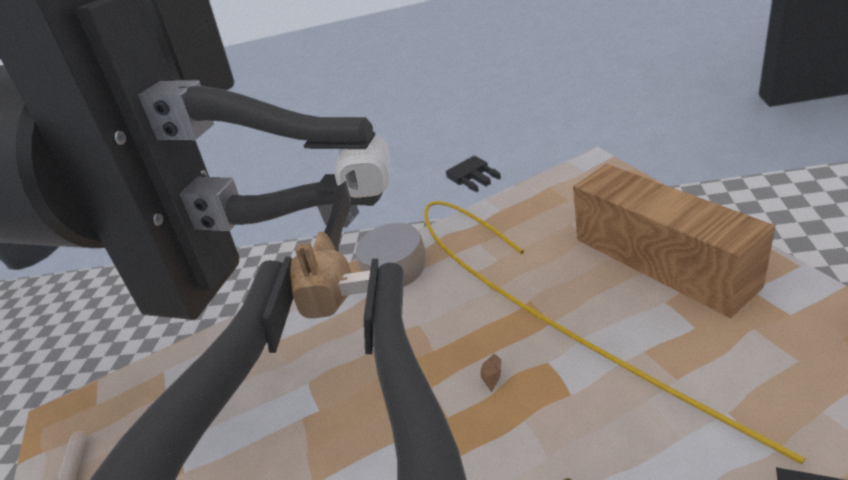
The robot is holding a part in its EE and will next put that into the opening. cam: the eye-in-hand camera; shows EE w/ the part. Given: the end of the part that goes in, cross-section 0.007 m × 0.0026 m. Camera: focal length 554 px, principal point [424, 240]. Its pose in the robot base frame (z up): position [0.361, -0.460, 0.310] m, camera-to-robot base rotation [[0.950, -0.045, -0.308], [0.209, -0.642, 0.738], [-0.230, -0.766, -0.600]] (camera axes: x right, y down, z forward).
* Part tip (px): [345, 189]
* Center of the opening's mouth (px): [351, 180]
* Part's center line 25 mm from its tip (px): [334, 230]
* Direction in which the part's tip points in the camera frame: [0.00, -0.53, 0.85]
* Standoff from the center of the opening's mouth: 0.0083 m
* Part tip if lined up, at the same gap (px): [349, 193]
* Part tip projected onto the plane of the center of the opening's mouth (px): [347, 176]
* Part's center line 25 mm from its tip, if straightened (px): [337, 235]

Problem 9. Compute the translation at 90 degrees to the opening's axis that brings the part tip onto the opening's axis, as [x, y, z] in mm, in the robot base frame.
[1.0, 0.2, -1.7]

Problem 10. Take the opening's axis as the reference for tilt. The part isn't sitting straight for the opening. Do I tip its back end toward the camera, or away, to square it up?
Away

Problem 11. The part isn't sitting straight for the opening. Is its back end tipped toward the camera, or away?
Toward

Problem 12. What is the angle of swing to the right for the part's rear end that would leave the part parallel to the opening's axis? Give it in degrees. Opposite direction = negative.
2

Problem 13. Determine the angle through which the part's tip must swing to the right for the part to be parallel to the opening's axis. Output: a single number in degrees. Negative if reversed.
-2

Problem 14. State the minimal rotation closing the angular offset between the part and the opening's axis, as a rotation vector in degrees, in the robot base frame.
[4, 1, 0]

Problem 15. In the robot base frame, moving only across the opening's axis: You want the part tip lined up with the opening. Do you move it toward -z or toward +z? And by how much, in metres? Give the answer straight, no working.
0.0017 m -z

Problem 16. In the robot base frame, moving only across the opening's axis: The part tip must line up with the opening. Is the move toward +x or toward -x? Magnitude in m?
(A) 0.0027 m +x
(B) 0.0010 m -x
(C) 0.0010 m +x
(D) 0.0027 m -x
C

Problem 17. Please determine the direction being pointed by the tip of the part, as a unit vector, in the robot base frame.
[-0.24, 0.97, -0.10]

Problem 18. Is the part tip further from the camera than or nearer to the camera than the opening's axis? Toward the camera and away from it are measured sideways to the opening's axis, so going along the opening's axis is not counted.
Nearer

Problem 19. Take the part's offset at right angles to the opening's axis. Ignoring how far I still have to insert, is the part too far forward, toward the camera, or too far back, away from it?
It's too far forward.
